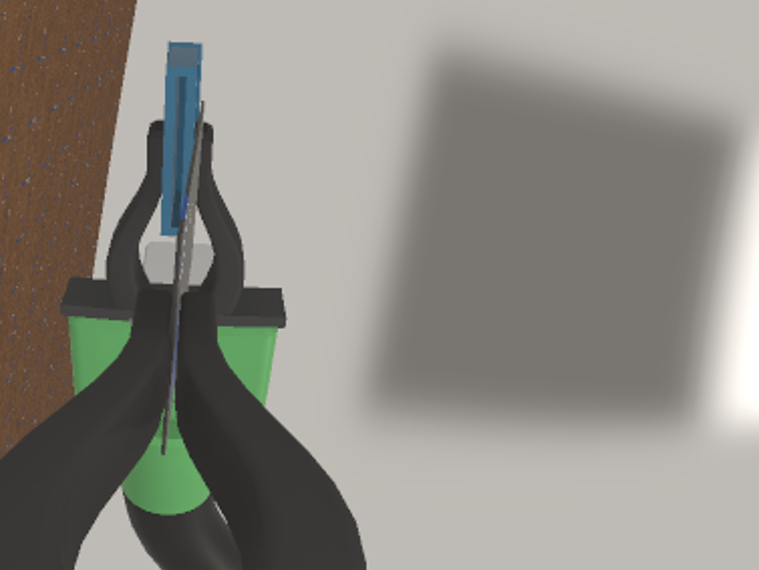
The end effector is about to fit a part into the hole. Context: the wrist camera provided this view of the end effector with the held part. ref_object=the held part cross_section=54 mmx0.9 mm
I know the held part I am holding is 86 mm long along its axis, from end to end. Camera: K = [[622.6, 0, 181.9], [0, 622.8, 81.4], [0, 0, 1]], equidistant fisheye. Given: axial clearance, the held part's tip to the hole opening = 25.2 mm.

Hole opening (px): (178,155)
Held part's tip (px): (196,184)
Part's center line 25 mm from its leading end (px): (191,219)
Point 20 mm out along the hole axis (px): (175,177)
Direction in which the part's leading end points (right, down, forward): [0.08, -0.23, 0.97]
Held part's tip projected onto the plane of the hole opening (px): (197,155)
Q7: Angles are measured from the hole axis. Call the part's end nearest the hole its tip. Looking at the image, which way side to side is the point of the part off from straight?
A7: Right
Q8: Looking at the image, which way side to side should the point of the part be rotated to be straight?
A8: Left
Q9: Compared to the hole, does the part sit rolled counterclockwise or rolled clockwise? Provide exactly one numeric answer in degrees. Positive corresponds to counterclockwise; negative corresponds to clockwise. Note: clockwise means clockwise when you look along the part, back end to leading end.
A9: -2
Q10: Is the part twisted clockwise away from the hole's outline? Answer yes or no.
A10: Yes
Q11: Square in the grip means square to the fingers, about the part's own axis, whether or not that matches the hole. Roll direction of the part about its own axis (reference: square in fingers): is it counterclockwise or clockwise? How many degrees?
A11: 1° clockwise
